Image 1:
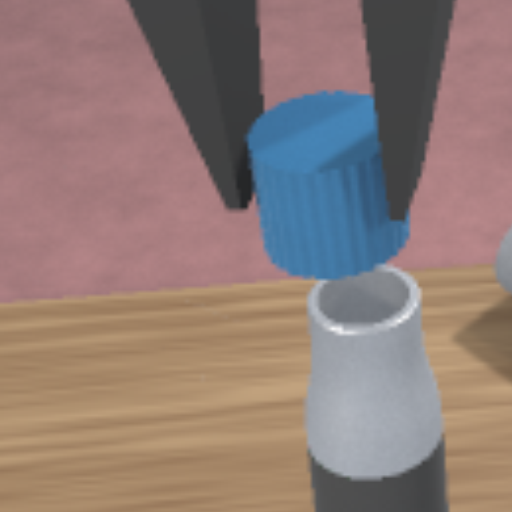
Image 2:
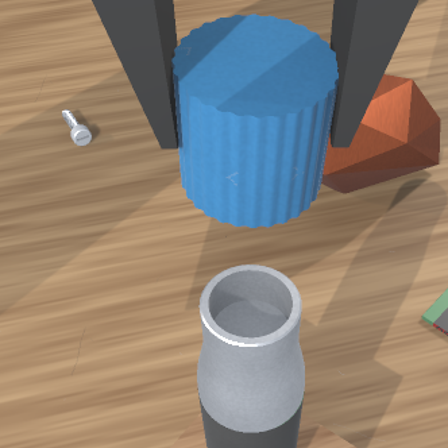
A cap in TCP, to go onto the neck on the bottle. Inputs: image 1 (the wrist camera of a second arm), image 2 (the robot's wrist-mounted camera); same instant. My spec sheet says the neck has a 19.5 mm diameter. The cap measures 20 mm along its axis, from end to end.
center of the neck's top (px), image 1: (363, 296)
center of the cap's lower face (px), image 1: (337, 235)
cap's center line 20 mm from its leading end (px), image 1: (322, 132)
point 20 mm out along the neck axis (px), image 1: (355, 202)
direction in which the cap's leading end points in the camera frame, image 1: [0.03, 0.86, 0.50]
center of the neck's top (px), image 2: (250, 302)
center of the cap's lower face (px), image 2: (251, 176)
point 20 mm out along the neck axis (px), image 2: (250, 227)
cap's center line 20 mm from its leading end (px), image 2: (256, 65)
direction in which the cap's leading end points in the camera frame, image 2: [-0.05, 0.50, 0.87]
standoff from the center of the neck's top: 2.10 cm
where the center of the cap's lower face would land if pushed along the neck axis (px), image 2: (251, 259)
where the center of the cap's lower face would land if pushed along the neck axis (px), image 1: (347, 335)
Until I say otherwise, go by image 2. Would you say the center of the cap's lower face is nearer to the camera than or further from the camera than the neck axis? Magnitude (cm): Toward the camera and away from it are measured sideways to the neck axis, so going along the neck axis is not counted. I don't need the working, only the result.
further, 1.06 cm
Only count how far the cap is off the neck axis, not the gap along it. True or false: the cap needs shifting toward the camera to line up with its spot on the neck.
True
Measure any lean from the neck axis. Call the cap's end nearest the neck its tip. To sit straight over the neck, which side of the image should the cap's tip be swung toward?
Right
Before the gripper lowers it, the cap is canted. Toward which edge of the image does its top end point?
Right
